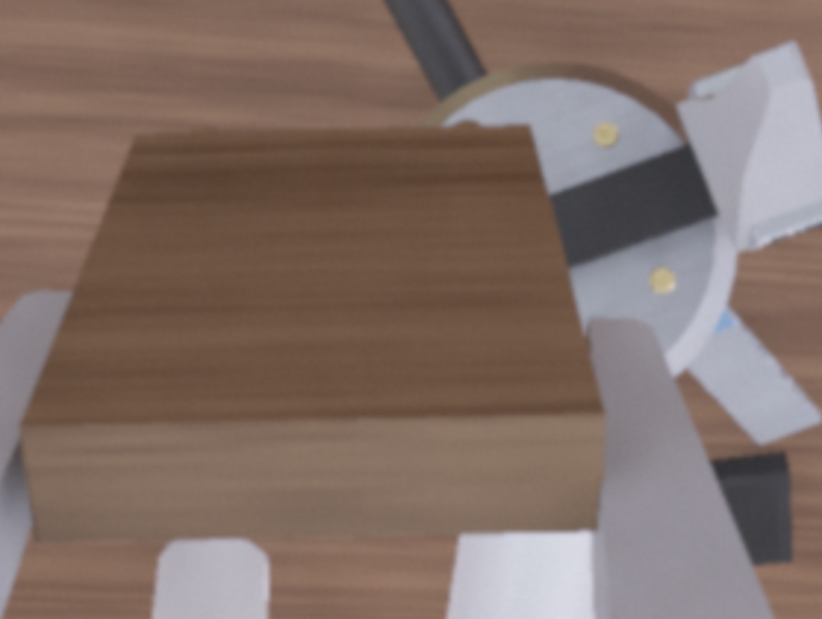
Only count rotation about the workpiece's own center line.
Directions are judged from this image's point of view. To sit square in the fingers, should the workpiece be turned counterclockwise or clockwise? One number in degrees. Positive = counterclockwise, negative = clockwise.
-2
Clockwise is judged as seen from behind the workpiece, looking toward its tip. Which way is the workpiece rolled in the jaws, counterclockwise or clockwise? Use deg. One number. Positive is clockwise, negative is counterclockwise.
-2
